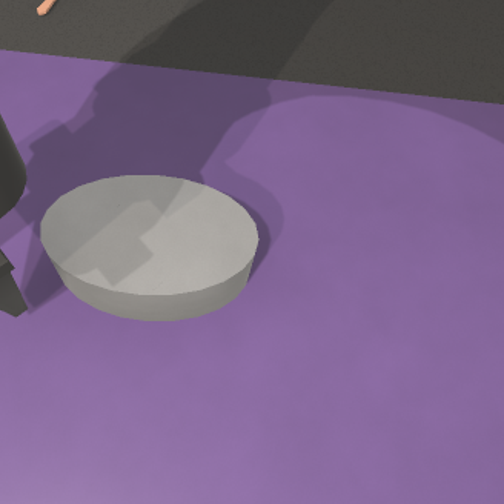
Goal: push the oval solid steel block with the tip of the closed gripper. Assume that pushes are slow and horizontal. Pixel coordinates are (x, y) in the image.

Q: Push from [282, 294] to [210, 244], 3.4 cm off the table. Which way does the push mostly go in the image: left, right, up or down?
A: left

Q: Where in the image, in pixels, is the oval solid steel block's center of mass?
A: [151, 249]

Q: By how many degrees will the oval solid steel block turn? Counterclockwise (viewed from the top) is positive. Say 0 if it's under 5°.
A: 8
